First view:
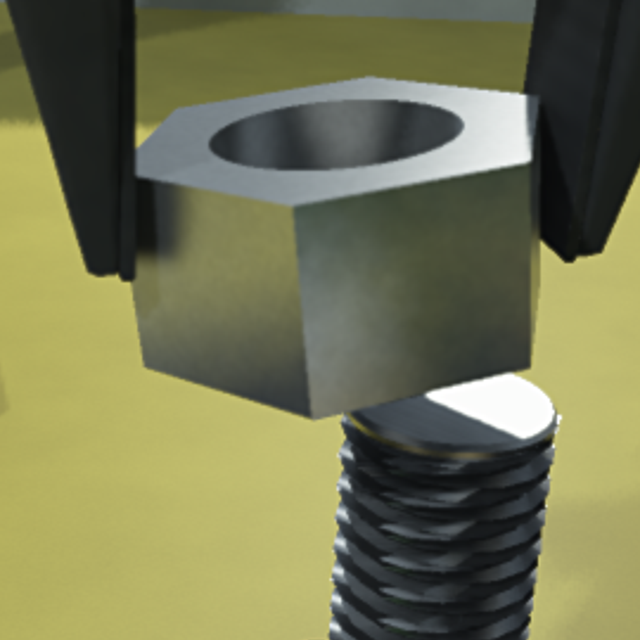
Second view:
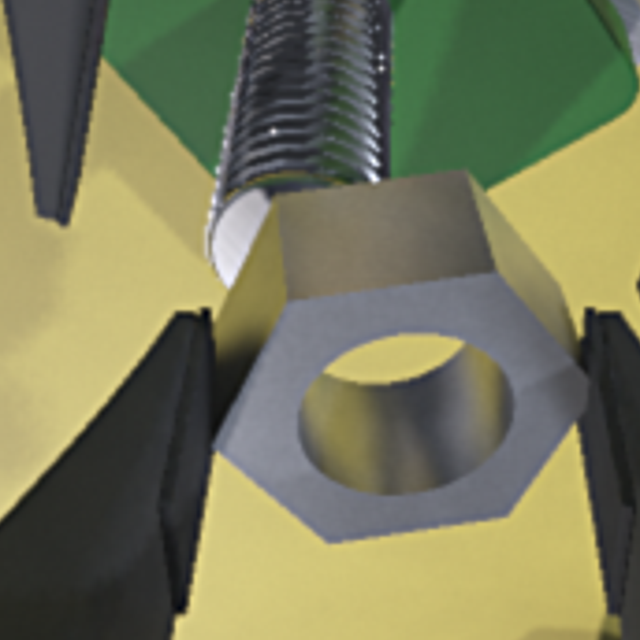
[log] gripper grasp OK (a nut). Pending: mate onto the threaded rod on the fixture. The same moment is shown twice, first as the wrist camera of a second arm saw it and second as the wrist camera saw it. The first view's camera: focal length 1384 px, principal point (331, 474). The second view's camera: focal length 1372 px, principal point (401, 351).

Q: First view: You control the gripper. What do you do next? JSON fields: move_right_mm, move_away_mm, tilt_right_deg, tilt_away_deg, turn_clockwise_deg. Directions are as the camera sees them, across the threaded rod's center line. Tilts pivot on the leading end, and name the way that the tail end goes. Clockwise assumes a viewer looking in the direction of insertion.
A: {"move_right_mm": 9.5, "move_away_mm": 1.3, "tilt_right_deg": 7, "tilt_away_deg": 2, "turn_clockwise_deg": 0}
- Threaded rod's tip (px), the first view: (451, 400)
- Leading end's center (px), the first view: (350, 325)
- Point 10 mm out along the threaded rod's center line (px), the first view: (462, 295)
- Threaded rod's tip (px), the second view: (297, 253)
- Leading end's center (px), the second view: (384, 308)
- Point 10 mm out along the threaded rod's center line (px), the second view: (291, 311)
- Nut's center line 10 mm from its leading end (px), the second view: (397, 370)
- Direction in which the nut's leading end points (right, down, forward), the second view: [-0.13, -0.64, 0.75]
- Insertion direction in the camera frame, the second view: [0.00, -0.65, 0.76]
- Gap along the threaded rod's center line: 6.9 mm
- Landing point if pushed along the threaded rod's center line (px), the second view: (385, 268)
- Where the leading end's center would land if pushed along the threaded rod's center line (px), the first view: (345, 397)

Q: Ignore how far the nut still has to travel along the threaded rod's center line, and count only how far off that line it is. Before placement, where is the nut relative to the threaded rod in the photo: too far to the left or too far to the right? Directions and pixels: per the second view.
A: It's too far to the right.

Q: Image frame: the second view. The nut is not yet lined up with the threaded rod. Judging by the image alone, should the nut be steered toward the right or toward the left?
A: Toward the left
